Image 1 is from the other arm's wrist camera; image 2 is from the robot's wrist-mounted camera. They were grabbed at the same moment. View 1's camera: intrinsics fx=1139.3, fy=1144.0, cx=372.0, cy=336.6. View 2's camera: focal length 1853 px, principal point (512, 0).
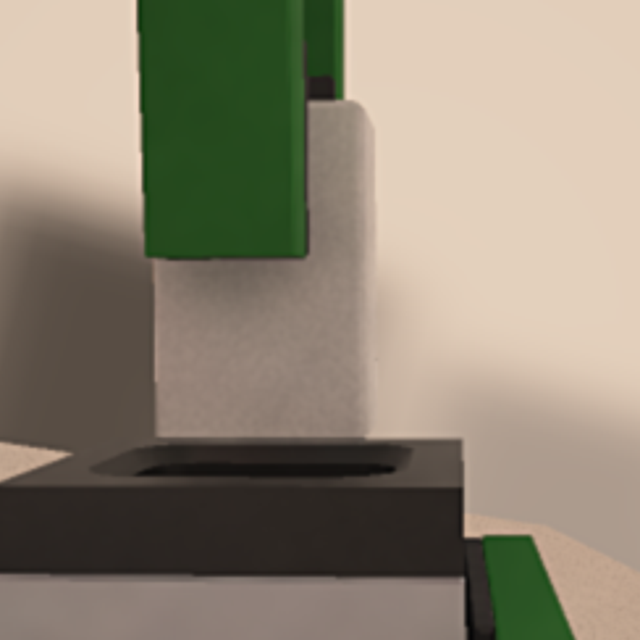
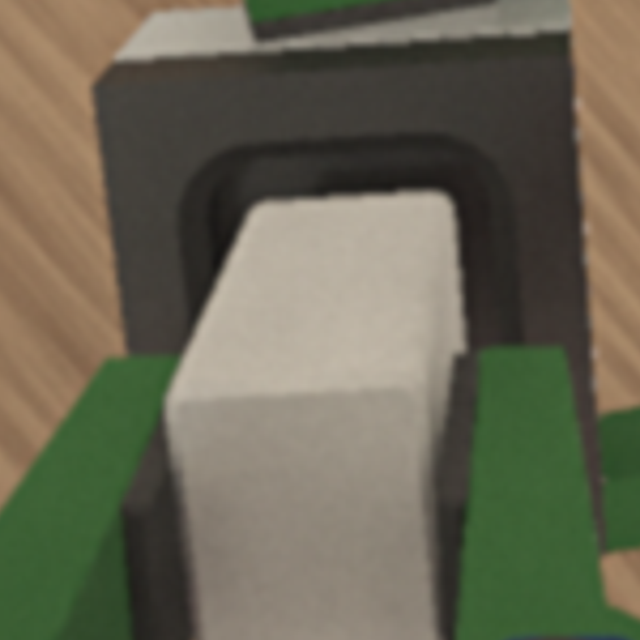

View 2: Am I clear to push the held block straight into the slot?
Yes. It's lined up and straight, so push it straight in.
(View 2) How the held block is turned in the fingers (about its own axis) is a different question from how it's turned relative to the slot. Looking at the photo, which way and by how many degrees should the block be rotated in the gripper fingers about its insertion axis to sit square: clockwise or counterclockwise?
clockwise, 2°
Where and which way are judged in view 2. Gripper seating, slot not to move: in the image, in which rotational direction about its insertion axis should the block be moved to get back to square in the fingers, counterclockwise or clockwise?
Clockwise
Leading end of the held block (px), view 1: (272, 435)
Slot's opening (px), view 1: (259, 458)
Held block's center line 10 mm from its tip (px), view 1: (271, 338)
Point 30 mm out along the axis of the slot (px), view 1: (256, 167)
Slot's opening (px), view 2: (356, 328)
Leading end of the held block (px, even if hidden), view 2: (362, 322)
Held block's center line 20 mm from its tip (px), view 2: (332, 443)
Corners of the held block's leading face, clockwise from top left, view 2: (258, 209), (442, 198), (463, 432), (284, 442)
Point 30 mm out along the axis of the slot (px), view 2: (308, 522)
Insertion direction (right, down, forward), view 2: [0.02, -0.23, 0.97]
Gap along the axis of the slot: 2.4 mm
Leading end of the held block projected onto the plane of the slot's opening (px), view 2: (365, 310)
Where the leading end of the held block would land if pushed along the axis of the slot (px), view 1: (272, 459)
